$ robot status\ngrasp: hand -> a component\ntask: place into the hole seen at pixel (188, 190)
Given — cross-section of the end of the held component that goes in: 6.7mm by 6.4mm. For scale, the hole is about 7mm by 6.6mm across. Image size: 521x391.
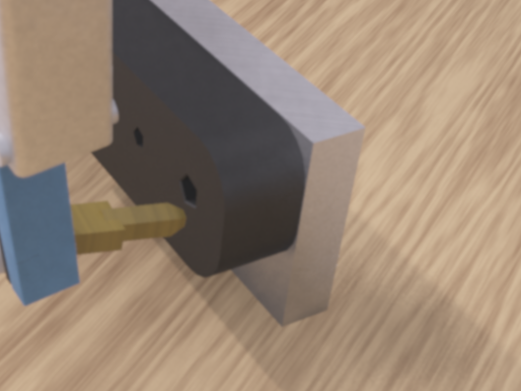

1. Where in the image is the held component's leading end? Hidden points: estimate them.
(182, 218)

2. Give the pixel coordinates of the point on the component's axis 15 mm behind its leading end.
(113, 225)

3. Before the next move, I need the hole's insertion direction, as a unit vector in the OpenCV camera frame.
[0.89, -0.30, 0.34]

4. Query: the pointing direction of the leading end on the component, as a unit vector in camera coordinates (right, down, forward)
[0.93, -0.12, 0.35]

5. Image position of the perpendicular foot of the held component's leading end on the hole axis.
(158, 200)

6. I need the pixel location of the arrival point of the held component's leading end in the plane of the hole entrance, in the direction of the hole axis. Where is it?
(212, 208)

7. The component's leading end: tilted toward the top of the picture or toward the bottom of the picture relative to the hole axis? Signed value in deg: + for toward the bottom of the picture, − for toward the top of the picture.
+10

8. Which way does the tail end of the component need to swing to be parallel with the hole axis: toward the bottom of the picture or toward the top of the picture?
down

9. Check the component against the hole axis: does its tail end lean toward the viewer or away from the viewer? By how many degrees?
1 degree toward

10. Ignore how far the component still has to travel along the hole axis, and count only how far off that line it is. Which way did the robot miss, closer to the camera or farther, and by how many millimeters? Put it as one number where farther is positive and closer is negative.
-9 mm

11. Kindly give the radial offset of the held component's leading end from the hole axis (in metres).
0.010

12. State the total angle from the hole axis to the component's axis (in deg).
10
